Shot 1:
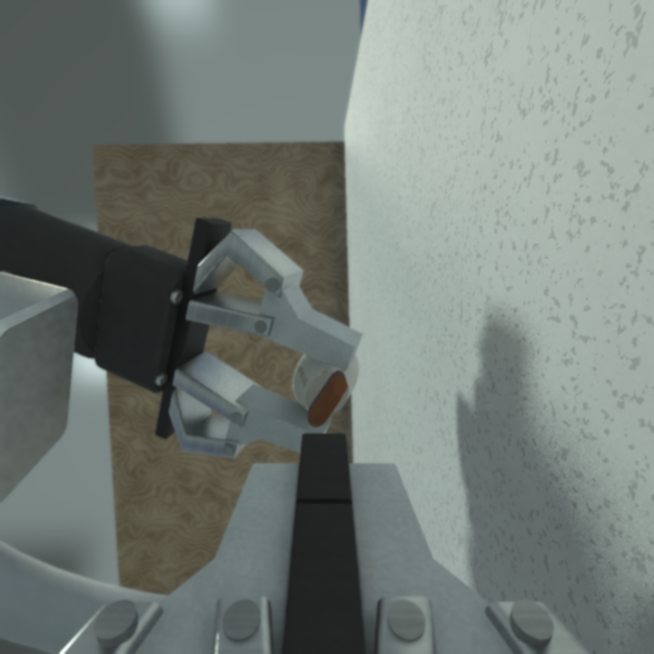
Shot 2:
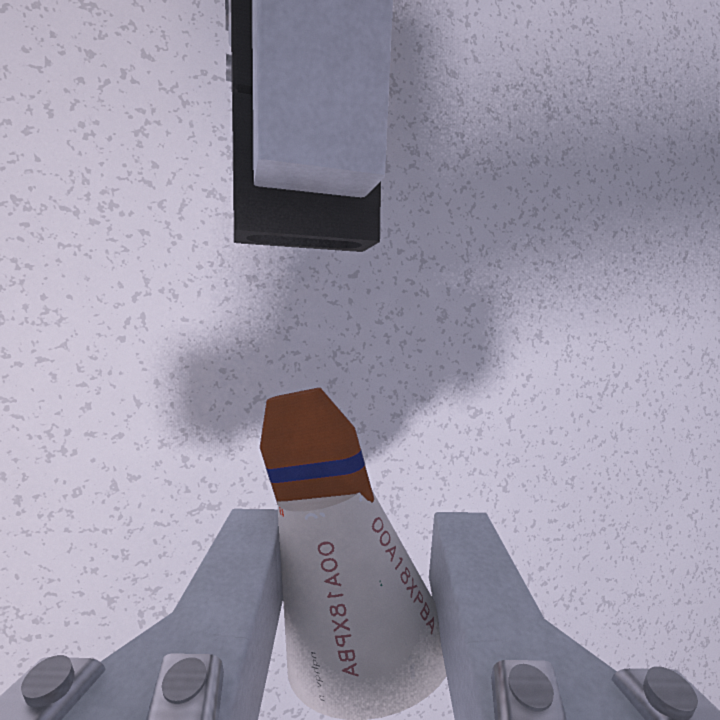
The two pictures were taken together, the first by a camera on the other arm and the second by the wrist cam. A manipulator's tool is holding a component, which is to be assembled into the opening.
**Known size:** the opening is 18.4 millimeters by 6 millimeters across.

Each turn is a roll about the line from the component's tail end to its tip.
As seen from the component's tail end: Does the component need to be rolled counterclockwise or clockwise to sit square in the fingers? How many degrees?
Clockwise, 16°

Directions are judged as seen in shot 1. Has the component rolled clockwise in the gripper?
Yes

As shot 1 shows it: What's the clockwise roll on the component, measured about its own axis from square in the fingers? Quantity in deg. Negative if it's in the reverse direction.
16

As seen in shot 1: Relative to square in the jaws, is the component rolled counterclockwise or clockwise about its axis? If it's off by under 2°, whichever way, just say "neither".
Clockwise
